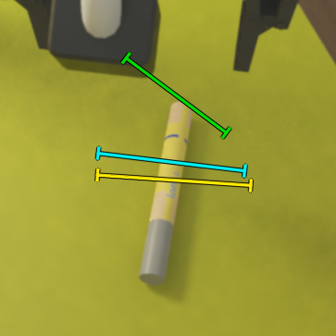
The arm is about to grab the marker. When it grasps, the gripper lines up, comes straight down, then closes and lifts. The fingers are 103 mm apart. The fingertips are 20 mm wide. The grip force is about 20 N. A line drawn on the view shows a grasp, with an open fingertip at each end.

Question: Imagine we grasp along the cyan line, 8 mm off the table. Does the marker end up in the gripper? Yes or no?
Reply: Yes
